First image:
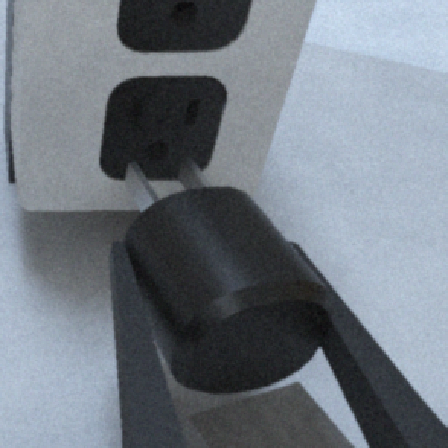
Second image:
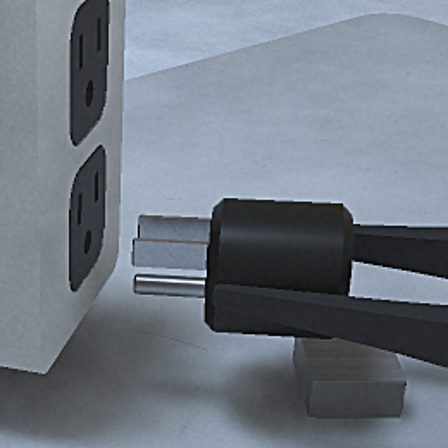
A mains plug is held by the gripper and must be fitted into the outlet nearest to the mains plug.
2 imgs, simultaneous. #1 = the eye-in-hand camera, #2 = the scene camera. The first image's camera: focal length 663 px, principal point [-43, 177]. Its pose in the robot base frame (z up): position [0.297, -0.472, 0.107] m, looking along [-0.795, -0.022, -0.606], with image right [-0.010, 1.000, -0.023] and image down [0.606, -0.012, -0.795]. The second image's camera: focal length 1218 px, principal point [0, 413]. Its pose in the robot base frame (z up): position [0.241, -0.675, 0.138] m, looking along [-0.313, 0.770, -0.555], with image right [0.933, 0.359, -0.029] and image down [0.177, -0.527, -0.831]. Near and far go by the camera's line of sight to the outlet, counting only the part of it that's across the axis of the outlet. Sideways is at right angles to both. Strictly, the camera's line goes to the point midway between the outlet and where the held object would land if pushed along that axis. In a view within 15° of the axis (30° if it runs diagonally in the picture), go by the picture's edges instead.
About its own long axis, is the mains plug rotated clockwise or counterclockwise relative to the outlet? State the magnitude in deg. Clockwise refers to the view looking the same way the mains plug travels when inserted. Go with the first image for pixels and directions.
Clockwise, 0.7°
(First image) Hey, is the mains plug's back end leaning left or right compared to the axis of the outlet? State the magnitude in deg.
Right, 9.0°
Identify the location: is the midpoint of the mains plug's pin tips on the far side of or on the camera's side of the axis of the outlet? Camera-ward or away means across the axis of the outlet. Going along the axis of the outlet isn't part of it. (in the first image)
Far side
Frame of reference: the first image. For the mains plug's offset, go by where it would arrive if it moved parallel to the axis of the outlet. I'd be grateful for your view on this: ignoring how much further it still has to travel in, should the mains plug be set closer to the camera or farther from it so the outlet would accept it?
closer
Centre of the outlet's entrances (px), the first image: [160, 131]
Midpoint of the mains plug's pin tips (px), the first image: [152, 187]
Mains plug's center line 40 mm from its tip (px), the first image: [238, 319]
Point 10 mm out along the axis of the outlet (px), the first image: [171, 155]
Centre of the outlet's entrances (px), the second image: [87, 218]
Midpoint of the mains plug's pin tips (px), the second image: [134, 260]
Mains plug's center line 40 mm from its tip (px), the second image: [313, 270]
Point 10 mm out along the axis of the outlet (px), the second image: [129, 224]
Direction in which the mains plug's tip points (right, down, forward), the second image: [-0.98, -0.08, 0.18]
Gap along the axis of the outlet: 12 mm
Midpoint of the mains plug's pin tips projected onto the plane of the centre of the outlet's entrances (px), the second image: [82, 253]
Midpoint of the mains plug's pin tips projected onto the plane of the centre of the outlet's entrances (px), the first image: [141, 155]
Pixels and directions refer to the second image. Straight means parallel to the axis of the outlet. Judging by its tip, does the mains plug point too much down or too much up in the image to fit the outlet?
down
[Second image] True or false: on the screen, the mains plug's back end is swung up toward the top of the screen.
True
